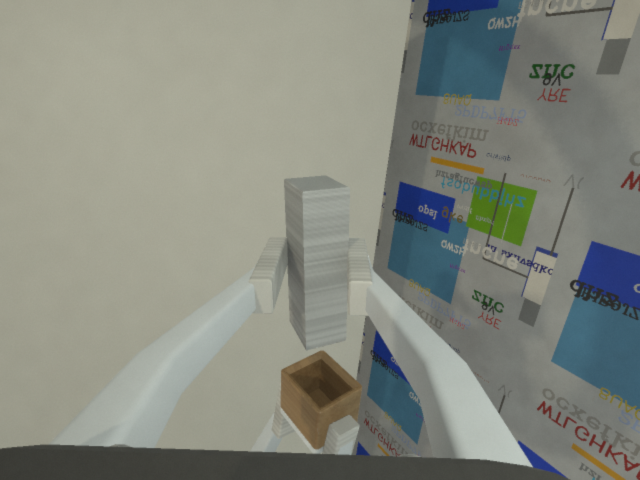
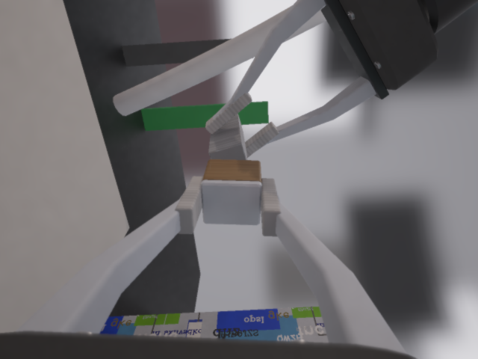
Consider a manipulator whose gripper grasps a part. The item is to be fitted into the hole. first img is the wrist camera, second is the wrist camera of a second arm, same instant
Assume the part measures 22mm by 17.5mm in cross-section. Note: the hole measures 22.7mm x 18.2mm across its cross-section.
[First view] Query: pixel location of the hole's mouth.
(321, 378)
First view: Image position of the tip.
(316, 331)
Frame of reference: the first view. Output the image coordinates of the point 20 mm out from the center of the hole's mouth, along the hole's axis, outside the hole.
(323, 342)
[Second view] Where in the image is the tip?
(229, 160)
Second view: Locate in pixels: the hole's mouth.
(234, 179)
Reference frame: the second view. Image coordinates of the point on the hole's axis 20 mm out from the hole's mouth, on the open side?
(236, 163)
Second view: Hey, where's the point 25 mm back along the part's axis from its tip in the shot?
(228, 144)
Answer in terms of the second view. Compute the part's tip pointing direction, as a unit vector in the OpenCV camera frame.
[0.05, 0.52, -0.85]
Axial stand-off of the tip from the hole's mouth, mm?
23.1 mm
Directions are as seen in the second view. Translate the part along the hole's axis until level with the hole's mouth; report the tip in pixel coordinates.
(226, 178)
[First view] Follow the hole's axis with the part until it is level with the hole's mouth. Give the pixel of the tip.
(313, 372)
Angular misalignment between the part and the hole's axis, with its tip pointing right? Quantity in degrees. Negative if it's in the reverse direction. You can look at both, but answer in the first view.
4
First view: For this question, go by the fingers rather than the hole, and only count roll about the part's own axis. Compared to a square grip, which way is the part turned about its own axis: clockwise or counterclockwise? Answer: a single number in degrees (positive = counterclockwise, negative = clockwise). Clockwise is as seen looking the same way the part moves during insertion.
24
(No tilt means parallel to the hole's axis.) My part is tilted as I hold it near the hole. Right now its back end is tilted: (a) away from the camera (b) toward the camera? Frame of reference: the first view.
a
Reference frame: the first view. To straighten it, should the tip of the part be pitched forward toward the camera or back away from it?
The tip should be pitched back away from the camera.
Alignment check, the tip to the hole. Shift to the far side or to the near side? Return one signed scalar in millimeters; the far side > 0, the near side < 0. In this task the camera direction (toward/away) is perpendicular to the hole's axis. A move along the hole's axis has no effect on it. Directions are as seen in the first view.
-3.3
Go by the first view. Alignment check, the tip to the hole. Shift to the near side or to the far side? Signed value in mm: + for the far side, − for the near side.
-3.3
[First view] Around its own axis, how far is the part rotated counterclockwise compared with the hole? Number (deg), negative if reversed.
-16
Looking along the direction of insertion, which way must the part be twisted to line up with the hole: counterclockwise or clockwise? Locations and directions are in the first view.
counterclockwise
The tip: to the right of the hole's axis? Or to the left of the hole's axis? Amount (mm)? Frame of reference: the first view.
left, 3.4 mm
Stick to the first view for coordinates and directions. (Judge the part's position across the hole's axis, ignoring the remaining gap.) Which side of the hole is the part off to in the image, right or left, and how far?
Left, 3.4 mm
